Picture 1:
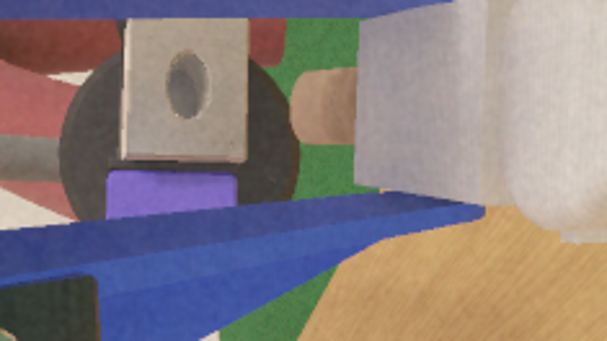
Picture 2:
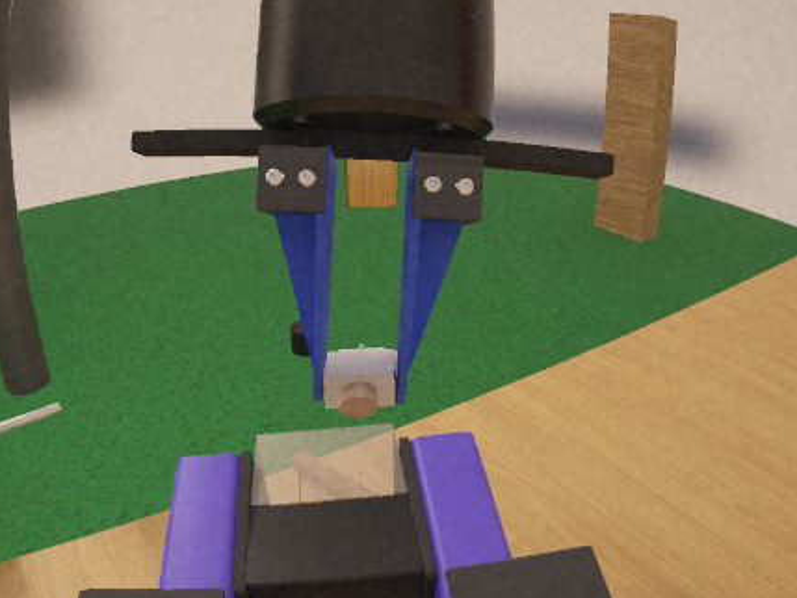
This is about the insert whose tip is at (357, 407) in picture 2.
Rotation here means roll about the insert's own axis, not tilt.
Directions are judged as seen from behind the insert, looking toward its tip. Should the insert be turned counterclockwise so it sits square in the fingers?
yes

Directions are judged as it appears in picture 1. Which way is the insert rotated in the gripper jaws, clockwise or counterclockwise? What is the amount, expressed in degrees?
clockwise, 5.9°
